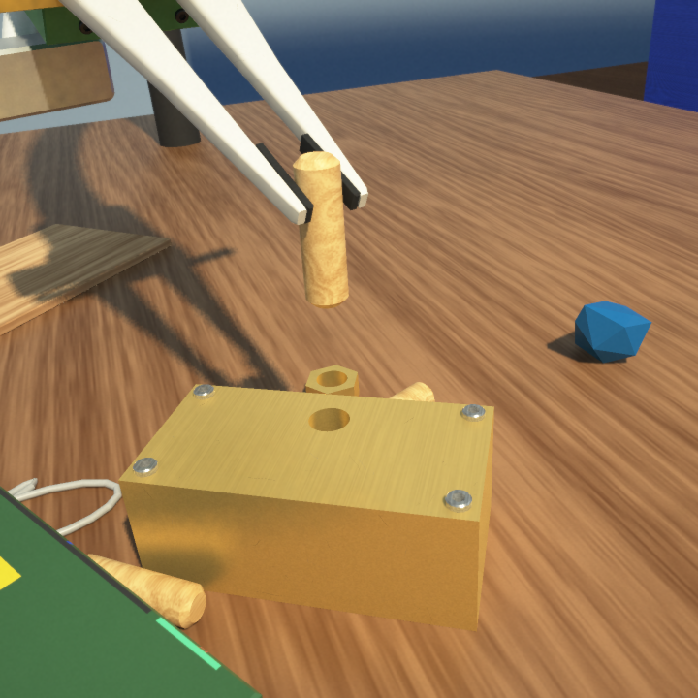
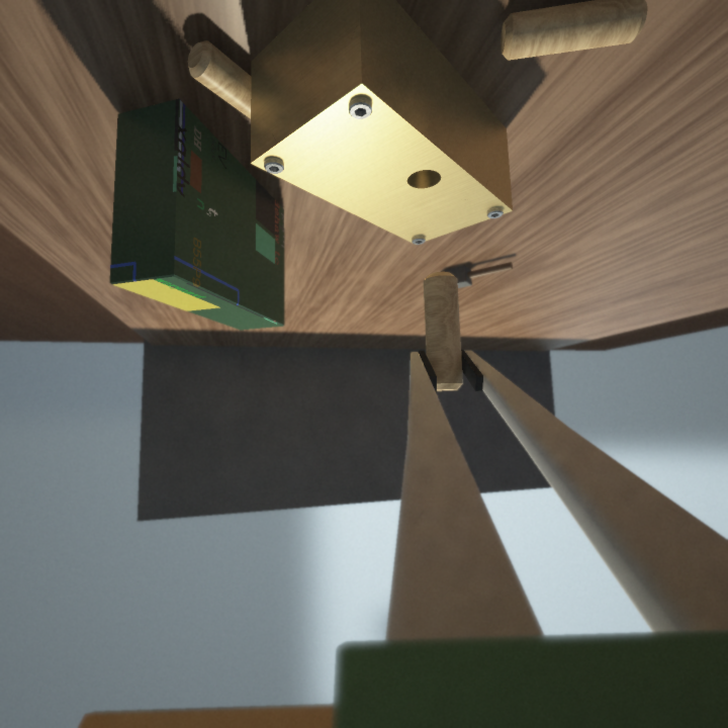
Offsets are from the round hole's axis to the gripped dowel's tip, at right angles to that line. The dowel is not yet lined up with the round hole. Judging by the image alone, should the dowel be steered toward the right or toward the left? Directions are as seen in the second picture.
Toward the left
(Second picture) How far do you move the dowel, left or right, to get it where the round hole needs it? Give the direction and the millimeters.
3.9 mm left
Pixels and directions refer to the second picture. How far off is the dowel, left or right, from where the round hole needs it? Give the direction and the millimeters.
3.9 mm right
